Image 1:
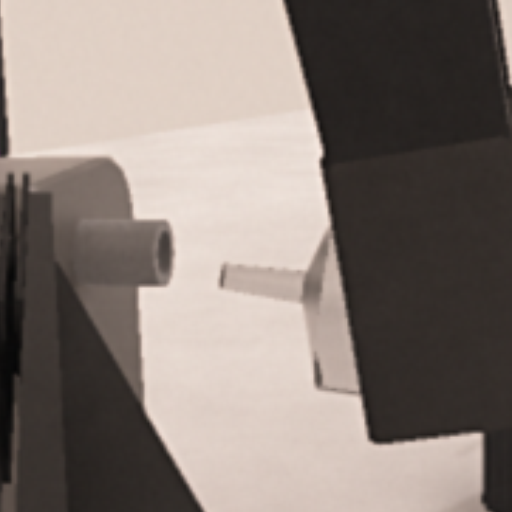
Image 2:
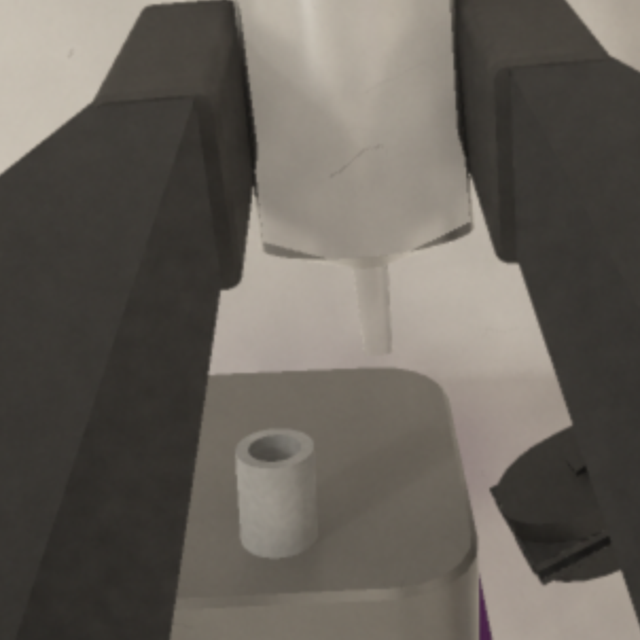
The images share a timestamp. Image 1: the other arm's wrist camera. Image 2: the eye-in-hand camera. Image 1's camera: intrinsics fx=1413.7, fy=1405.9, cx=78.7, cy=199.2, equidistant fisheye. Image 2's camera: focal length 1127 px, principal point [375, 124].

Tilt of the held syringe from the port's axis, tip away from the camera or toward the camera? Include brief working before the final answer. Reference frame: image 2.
If it were straight, the held syringe would be seen about 65° from end-on
It's seen about 74° from end-on
Its rear end leans 74 - 65 = 9° away from the camera, so its tip points toward the camera
Final answer: Toward

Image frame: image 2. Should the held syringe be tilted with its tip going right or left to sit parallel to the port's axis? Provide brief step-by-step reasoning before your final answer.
Tip at [378, 352]
30 mm back along its center line: [349, 56]
If it were straight, that would be at [369, 59]
The difference has a component of 17.3 px left
At about 10.31 px/mm, that's 17.3 / 10.31 = 1.7 mm
Its rear end leans asin(1.7 / 30) = 3° that way, so its tip points right
Final answer: Left
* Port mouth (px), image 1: [164, 253]
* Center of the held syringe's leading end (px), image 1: [222, 276]
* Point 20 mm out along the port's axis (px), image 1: [332, 253]
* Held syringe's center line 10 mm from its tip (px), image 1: [313, 288]
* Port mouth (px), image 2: [274, 447]
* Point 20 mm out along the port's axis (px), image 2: [264, 263]
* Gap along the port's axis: 10.0 mm
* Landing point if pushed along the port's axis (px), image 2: [381, 441]
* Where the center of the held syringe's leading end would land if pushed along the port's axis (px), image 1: [135, 275]

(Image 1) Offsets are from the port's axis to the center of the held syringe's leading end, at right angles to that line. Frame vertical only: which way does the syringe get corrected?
Toward the top

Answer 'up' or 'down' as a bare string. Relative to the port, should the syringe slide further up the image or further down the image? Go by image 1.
up
